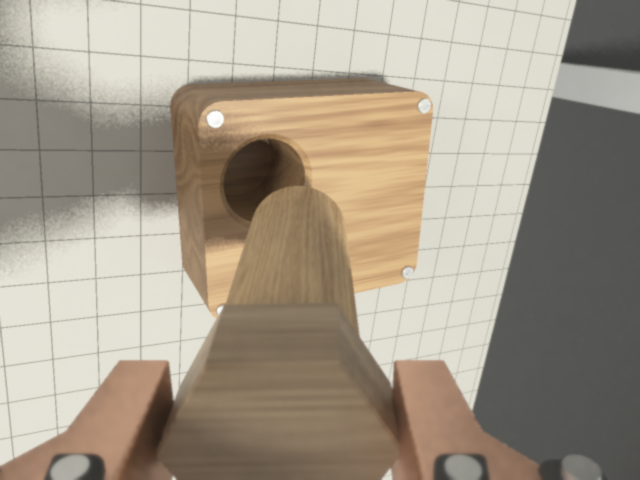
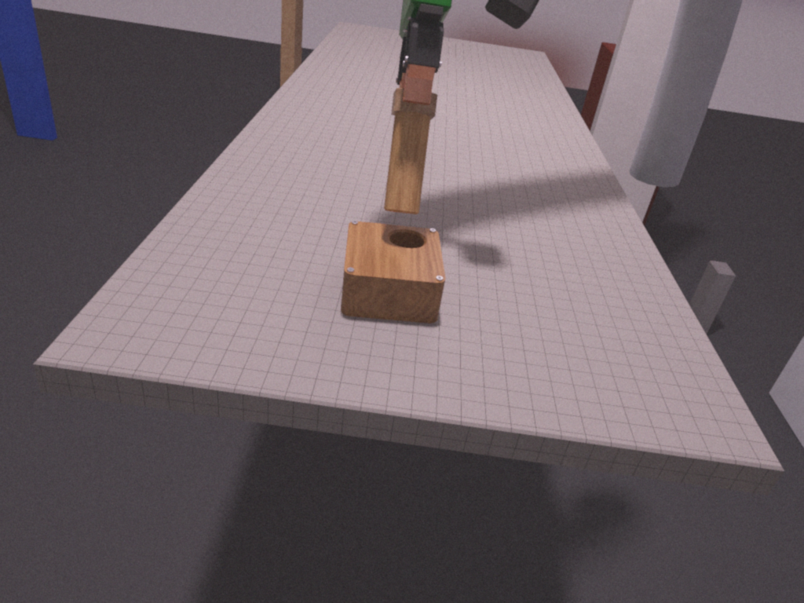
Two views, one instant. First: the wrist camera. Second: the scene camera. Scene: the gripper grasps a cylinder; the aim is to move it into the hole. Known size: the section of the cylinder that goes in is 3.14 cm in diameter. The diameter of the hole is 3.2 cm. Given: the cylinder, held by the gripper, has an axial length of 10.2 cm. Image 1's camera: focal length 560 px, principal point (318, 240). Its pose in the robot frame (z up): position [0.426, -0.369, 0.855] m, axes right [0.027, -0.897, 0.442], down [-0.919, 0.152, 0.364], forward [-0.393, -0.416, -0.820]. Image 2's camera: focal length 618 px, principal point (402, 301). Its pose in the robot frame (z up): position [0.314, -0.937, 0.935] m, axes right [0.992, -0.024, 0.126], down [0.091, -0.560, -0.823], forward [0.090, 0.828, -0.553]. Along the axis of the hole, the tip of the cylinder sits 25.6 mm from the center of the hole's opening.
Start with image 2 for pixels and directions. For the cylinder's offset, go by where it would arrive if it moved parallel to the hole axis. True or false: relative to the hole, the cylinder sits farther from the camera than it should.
False
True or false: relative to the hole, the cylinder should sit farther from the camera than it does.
True
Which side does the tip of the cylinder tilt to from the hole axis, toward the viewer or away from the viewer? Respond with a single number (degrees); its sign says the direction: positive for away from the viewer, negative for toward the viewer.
-26
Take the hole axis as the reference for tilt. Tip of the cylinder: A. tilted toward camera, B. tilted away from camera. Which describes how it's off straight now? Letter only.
A
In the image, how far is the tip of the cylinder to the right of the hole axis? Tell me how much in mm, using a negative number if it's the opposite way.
-8.6
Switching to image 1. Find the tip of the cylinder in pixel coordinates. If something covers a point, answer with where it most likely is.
(298, 229)
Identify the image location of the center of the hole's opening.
(267, 183)
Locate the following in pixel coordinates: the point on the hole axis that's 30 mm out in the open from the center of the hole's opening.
(302, 209)
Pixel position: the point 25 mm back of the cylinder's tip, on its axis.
(296, 260)
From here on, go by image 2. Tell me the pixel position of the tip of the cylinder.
(401, 212)
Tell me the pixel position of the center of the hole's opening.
(407, 238)
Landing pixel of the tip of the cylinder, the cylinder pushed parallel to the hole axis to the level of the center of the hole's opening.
(397, 238)
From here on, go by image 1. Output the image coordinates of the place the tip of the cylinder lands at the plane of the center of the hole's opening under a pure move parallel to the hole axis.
(270, 205)
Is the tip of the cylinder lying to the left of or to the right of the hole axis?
Right
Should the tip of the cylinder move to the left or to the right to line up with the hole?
Left
